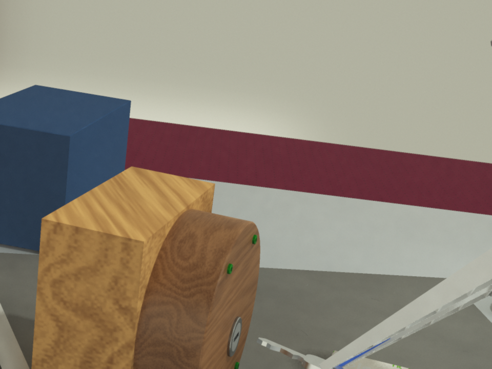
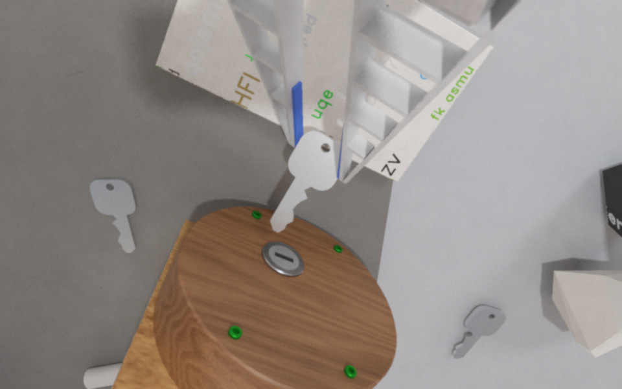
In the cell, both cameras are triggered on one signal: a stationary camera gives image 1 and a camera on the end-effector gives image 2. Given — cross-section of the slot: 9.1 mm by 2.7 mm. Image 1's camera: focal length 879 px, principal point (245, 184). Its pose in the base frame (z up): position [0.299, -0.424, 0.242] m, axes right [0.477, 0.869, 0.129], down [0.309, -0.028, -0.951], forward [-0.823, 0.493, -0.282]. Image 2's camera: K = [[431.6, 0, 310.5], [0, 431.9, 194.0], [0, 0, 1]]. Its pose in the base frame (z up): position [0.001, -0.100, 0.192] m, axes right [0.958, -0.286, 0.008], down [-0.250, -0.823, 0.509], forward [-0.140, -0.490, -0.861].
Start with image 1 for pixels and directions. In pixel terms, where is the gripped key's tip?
(257, 339)
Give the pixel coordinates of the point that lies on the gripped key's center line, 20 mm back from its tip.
(294, 355)
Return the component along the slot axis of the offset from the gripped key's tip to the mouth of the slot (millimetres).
10
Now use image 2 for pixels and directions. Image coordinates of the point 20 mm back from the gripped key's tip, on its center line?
(298, 192)
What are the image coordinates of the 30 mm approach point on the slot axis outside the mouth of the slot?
(316, 205)
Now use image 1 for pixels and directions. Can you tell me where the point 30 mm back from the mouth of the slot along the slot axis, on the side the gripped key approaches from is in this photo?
(293, 351)
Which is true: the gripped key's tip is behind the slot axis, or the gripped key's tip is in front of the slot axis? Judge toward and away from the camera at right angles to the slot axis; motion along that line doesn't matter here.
Behind
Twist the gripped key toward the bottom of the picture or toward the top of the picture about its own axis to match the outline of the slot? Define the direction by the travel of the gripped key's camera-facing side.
Down
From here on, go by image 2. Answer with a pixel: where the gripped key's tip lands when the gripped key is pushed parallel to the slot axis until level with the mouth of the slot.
(266, 246)
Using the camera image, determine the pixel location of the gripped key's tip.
(276, 230)
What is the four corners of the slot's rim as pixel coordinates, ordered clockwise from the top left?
(274, 251), (293, 259), (293, 263), (274, 255)
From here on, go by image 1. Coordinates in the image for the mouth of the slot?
(236, 337)
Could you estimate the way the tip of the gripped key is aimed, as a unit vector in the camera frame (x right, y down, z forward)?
[-0.91, -0.35, 0.22]
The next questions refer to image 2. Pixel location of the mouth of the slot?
(284, 257)
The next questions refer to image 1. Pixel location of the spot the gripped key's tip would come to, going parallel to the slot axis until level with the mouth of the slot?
(240, 335)
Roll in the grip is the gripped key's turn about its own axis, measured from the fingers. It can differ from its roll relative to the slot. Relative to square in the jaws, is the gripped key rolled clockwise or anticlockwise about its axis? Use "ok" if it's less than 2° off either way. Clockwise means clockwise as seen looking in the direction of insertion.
Anticlockwise
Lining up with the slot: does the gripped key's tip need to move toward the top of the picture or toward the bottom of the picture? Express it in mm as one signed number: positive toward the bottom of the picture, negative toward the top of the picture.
1
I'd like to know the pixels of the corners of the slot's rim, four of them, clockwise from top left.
(239, 331), (238, 335), (233, 343), (234, 338)
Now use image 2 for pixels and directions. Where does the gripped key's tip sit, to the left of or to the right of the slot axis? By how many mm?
9 mm left
